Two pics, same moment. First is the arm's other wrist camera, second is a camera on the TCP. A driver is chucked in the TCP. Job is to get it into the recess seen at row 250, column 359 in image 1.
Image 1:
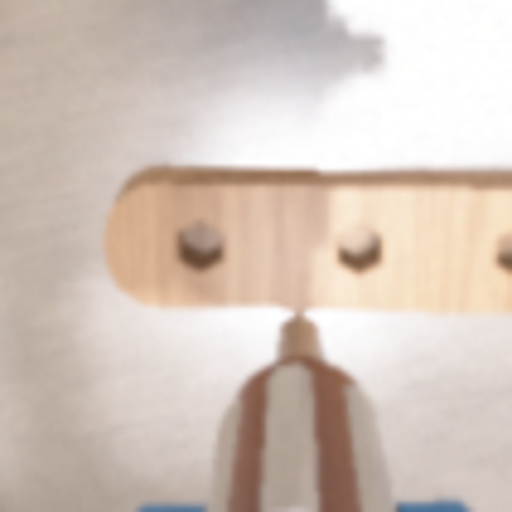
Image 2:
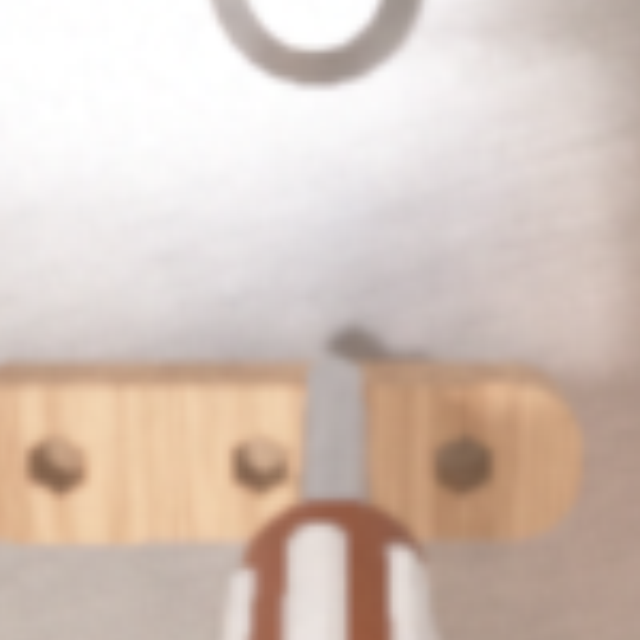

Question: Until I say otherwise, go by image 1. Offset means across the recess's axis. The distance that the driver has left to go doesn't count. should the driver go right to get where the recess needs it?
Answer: yes
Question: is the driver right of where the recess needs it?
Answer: no
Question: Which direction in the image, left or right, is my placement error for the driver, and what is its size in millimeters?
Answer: Left, 11.2 mm
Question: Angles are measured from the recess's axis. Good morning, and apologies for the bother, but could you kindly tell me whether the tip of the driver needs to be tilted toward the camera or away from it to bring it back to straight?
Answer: Toward
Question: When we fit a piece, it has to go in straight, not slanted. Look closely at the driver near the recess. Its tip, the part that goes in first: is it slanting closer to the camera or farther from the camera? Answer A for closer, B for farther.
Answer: B
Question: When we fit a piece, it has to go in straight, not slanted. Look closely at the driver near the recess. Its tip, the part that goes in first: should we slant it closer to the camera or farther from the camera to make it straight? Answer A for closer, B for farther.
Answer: A
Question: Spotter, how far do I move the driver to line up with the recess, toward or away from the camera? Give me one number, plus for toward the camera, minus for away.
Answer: +12.7 mm
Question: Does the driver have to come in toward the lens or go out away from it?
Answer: in
